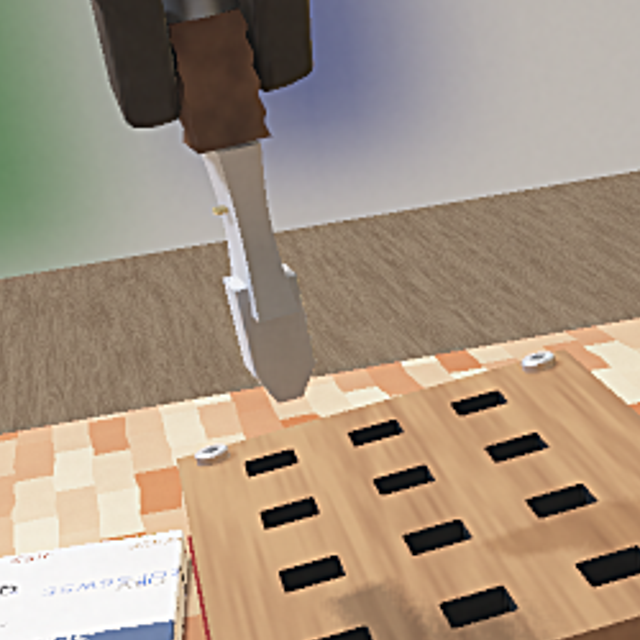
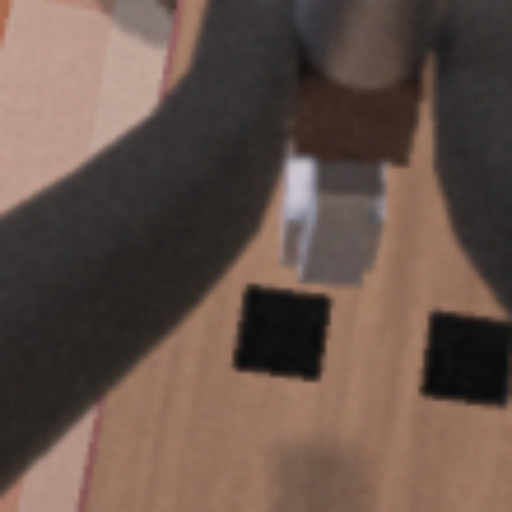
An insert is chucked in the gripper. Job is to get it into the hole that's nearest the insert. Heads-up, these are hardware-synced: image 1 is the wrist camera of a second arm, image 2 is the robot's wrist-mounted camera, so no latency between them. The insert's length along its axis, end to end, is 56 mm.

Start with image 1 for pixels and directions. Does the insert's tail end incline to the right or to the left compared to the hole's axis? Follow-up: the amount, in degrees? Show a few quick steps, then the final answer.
Tip at (288, 397)
30 mm back along its center line: (223, 126)
If it were straight, that would be at (213, 128)
The difference has a component of 10.6 px to the right
At about 9.46 px/mm, that's 10.6 / 9.46 = 1.1 mm
Its tail end leans asin(1.1 / 30) = 2° that way, so its tip points to the left
Answer: 2° right
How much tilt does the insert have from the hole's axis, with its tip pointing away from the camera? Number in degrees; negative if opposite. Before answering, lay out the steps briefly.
If it were straight, the insert would be seen about 74° from end-on
It's seen about 73° from end-on
Its tail end leans 74 - 73 = 1° nearer to the camera, so its tip points further from the camera
Answer: 1
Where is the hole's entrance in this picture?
(311, 573)
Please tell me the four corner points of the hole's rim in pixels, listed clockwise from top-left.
(277, 571), (337, 554), (346, 575), (284, 593)
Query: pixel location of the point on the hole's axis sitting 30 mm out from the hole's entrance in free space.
(242, 332)
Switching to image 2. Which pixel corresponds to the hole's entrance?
(282, 332)
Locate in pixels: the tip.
(325, 242)
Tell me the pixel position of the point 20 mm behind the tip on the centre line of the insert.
(343, 143)
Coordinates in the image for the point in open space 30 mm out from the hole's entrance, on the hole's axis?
(289, 192)
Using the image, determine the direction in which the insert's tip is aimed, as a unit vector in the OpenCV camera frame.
[-0.10, 0.54, 0.84]
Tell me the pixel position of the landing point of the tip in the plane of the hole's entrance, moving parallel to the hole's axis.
(317, 339)
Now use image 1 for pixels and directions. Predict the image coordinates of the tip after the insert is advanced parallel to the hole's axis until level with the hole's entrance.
(335, 567)
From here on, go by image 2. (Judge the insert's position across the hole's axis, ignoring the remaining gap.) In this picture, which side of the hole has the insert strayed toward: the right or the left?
It has strayed toward the right.
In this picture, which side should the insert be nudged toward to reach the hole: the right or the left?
It should be nudged toward the left.
